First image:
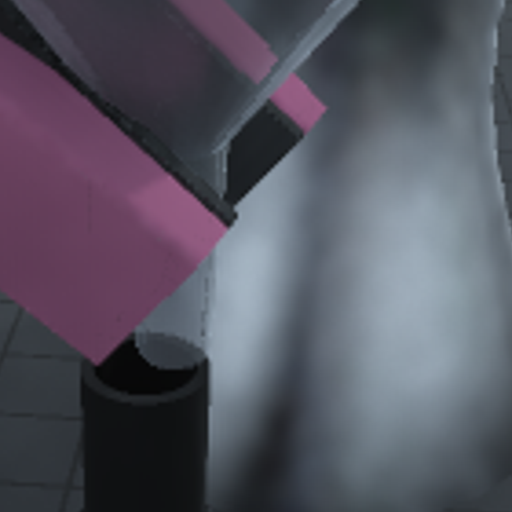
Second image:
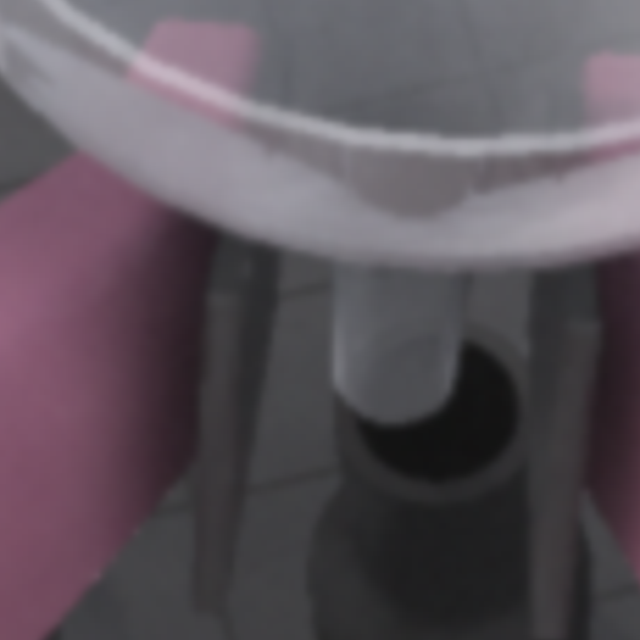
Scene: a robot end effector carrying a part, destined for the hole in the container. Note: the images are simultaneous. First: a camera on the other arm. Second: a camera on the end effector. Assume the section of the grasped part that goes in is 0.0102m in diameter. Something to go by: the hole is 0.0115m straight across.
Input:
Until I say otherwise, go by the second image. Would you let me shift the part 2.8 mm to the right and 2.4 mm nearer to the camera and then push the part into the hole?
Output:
No. Tilt the part's tail end 5° to the left, pivoting on its leading end. Then make that move, and slide it straight in.
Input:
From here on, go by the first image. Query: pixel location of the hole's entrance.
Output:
(145, 366)
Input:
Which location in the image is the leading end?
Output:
(174, 346)
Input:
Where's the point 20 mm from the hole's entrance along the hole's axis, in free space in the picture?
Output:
(146, 206)
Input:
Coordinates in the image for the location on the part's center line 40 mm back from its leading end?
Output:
(180, 14)
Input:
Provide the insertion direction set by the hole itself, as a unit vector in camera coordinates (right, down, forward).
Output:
[-0.08, 0.85, 0.53]
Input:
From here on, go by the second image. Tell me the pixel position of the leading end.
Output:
(393, 371)
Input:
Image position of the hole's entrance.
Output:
(437, 408)
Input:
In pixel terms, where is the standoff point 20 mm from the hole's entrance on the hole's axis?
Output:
(427, 270)
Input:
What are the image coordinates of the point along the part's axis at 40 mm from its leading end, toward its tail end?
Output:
(423, 39)
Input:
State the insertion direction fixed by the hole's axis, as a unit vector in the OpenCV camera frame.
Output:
[0.02, 0.66, 0.75]
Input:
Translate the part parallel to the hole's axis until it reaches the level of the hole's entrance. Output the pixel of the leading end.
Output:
(394, 380)
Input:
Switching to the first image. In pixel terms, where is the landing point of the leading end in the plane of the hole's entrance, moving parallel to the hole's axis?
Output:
(174, 356)
